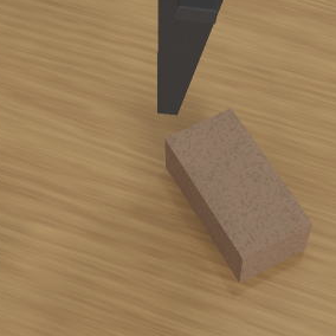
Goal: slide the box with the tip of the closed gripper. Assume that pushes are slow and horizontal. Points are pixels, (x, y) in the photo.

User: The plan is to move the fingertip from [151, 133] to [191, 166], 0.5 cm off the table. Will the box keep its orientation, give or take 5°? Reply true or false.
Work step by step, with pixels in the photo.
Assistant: In the photo, it goes mostly right.
The center of mass is at [235, 193]. Projected to the push's height, it's at [234, 201].
The push's line passes through the center of mass.
Pushing right, through the center of mass, slides it with almost no turn.
Answer: true
